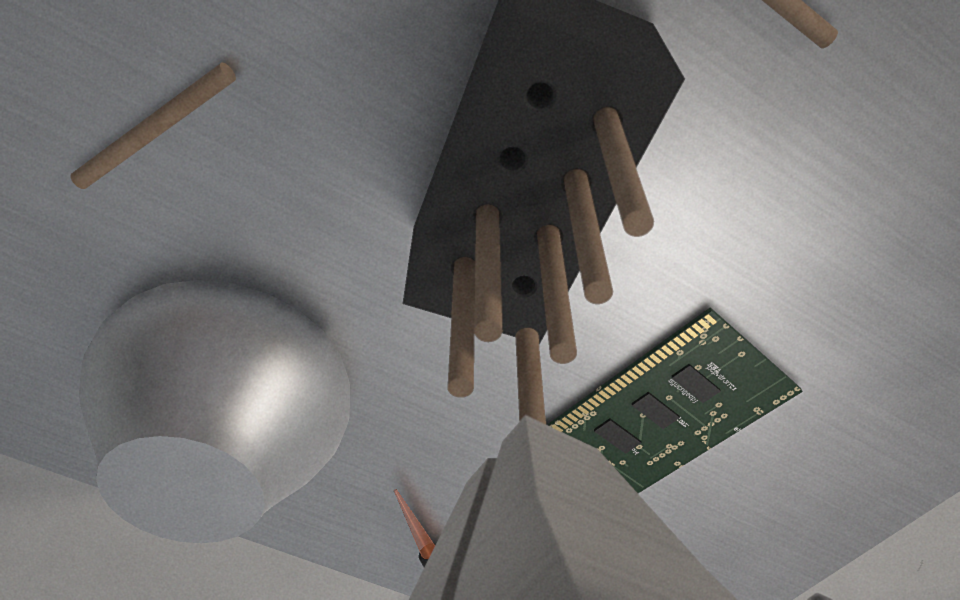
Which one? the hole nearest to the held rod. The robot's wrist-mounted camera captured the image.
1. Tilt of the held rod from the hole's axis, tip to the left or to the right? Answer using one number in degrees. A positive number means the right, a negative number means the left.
0

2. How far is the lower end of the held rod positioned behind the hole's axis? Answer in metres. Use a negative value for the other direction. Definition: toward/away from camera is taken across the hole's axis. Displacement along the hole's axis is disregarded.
0.0001
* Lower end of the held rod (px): (526, 336)
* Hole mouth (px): (523, 286)
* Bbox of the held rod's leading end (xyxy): [515, 327, 538, 345]
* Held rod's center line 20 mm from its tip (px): (531, 413)
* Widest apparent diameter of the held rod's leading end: 23 px
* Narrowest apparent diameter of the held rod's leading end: 18 px
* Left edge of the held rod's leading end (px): (515, 337)
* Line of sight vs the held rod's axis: 39 degrees
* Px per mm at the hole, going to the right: 5.0
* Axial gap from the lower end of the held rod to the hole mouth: 0.0159 m
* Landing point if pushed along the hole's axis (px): (523, 287)
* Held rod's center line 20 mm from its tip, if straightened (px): (532, 414)
